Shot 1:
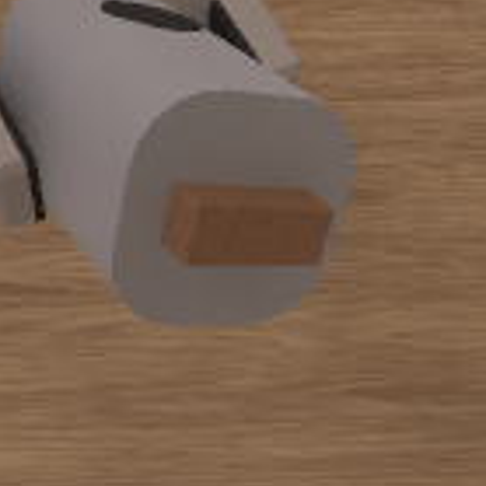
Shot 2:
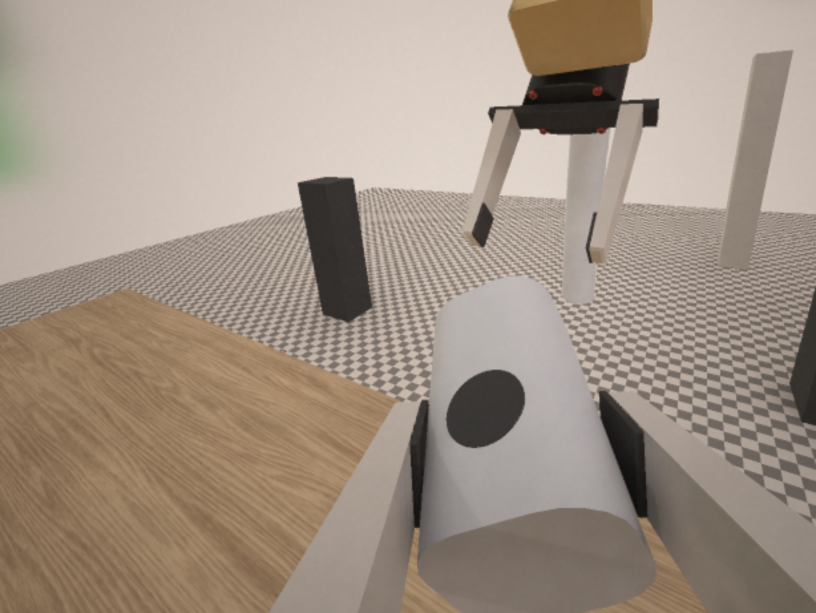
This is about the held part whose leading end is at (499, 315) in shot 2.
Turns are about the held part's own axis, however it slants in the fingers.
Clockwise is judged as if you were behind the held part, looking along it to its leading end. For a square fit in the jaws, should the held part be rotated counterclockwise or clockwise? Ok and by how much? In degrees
24° clockwise
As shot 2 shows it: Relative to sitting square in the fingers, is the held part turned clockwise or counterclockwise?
Counterclockwise
